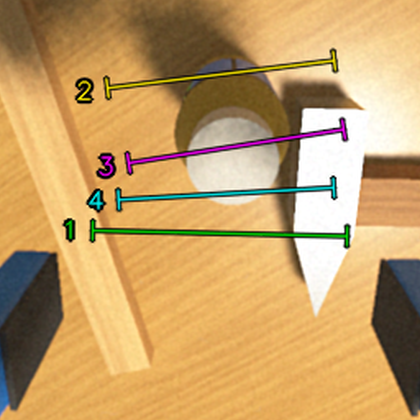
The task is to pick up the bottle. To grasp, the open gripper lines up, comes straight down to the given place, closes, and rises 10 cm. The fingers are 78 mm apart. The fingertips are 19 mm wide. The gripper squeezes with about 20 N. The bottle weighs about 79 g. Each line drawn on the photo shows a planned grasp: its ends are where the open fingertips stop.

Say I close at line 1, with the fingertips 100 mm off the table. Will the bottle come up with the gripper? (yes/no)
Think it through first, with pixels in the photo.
Open fingertips: (92, 230) and (347, 236)
Way in: clear.
Between the pads: nothing. They close 5 mm short of it.
Answer: no
